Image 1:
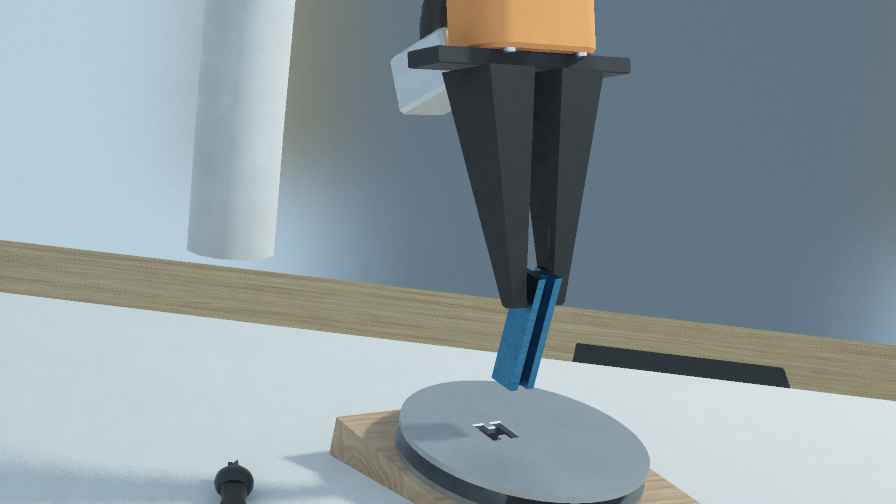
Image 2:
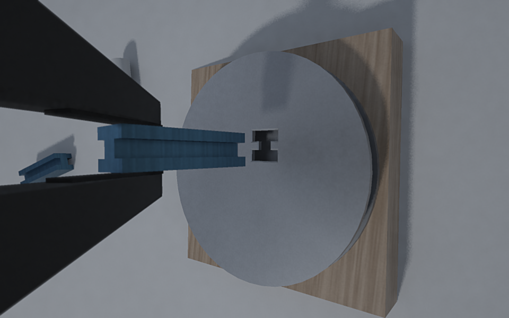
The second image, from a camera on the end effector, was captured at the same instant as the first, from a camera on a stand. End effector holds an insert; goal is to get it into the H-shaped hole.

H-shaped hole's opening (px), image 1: [497, 430]
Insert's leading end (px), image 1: [512, 383]
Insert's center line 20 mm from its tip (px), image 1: [525, 333]
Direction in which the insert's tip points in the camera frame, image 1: [-0.22, 0.92, 0.31]
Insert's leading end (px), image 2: [232, 150]
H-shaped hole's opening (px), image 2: [263, 145]
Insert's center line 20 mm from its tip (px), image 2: [187, 149]
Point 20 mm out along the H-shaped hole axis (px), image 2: [230, 143]
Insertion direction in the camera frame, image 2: [0.59, 0.01, 0.81]
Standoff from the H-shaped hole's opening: 19.0 mm
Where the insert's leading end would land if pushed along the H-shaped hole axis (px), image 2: [263, 151]
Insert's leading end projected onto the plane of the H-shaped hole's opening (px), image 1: [502, 429]
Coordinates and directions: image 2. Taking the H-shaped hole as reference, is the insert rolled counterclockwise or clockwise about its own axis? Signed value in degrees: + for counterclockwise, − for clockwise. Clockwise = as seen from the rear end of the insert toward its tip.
2
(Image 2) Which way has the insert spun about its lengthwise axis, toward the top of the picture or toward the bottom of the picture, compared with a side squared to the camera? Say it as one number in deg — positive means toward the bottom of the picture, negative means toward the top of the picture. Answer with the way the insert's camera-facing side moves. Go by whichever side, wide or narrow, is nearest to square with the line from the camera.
-2
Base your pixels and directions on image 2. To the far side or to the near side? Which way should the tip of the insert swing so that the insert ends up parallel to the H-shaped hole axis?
Far side
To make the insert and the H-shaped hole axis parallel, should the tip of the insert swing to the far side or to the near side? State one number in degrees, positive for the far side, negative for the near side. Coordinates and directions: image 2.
2
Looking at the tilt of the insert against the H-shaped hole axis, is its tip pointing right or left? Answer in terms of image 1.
Left
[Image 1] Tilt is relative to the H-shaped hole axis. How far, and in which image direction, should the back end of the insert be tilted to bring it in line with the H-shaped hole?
2° to the left
